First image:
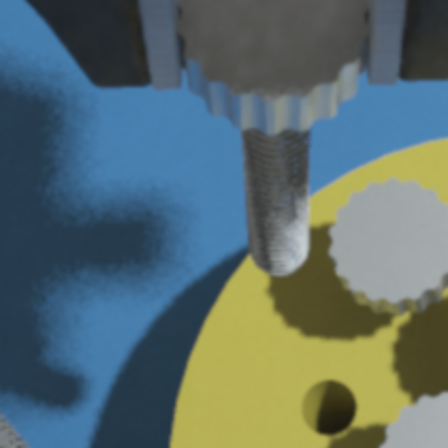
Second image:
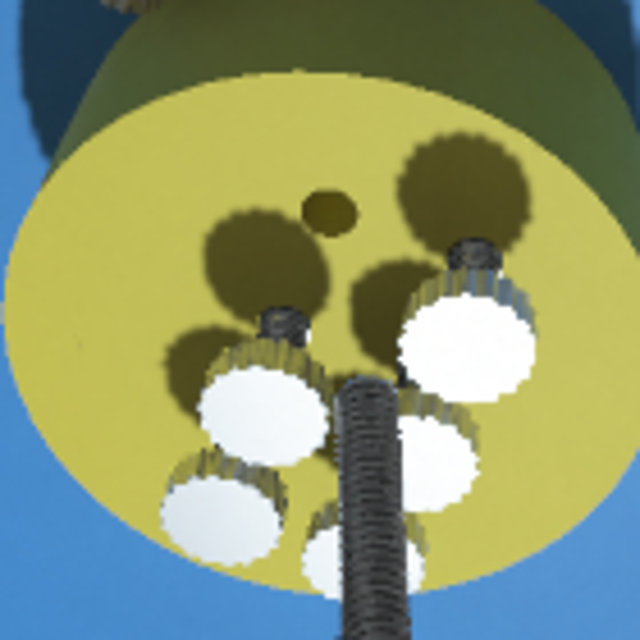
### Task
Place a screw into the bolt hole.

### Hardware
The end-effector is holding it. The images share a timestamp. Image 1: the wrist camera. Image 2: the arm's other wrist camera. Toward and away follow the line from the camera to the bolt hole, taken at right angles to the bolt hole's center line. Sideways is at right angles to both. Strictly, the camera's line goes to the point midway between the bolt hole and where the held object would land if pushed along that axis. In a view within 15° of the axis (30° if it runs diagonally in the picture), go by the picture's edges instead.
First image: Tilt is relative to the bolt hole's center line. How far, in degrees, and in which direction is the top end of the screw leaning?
10° to the right
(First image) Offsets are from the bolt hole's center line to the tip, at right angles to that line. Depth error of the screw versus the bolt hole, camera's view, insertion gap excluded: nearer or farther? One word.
farther
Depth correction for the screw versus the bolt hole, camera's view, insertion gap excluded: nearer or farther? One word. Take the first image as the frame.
nearer
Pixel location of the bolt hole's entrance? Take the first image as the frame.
[329, 407]
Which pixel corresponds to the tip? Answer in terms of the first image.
[278, 248]
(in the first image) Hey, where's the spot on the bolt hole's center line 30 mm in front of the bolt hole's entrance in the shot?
[288, 342]
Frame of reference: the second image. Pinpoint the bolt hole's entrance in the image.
[329, 213]
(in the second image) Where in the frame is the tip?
[367, 396]
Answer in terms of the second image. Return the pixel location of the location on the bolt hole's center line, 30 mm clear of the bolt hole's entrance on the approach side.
[293, 377]
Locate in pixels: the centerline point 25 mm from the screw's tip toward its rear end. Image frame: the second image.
[375, 607]
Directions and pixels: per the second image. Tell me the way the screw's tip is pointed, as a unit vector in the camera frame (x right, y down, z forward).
[0.00, -0.50, 0.86]
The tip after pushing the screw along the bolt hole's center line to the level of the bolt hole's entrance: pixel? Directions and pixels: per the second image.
[398, 199]
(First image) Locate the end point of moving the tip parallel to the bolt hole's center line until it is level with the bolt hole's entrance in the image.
[327, 339]
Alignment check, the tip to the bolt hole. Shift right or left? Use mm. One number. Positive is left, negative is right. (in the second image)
7.3
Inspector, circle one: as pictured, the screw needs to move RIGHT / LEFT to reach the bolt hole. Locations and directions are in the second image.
Left
